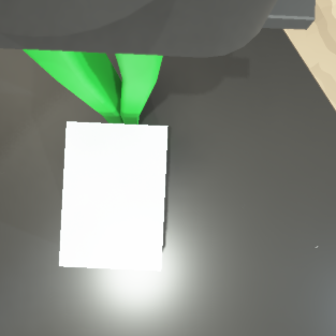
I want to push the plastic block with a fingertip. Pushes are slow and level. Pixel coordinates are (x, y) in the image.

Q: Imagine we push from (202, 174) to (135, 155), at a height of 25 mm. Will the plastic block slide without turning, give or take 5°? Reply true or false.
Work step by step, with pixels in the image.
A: In the image, it goes mostly left.
The center of mass is at (119, 197).
The push's line passes above the center of mass.
Pushing left, above the center of mass, turns it counterclockwise.
Answer: false
